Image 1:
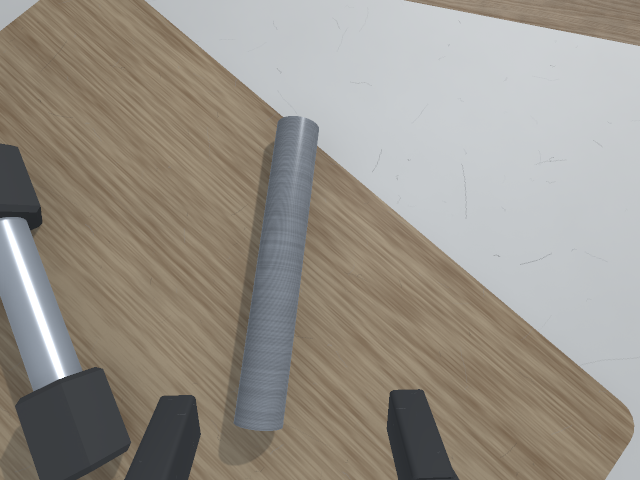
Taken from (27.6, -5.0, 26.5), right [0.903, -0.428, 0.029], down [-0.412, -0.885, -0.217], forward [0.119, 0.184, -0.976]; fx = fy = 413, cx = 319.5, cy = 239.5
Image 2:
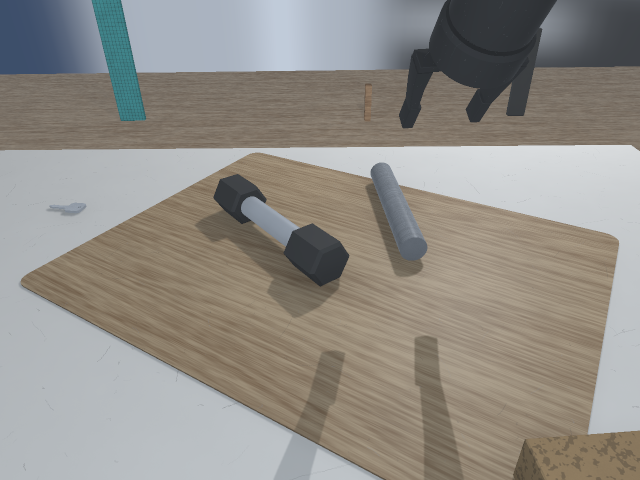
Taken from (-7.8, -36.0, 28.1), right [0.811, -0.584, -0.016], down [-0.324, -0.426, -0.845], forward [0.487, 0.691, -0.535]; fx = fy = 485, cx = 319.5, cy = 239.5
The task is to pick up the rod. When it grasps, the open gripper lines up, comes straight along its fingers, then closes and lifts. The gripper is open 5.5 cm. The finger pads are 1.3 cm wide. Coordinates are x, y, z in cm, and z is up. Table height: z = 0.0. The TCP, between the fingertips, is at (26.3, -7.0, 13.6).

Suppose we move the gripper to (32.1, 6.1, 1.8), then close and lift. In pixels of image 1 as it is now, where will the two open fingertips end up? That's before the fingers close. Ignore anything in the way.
(254, 141) and (339, 141)

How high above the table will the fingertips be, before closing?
1.8 cm

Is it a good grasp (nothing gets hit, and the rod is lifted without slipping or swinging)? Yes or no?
Yes

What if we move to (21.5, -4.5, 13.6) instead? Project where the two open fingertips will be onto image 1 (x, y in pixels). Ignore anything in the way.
(10, 410) and (204, 405)

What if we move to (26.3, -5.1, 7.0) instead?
(220, 347) and (342, 345)

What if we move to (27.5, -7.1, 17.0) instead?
(211, 427) and (468, 420)

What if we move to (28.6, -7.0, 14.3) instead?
(268, 382) and (463, 377)

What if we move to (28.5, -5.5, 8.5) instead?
(265, 335) and (394, 332)

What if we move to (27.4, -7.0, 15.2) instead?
(224, 406) and (437, 401)

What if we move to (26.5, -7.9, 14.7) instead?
(211, 455) and (421, 449)
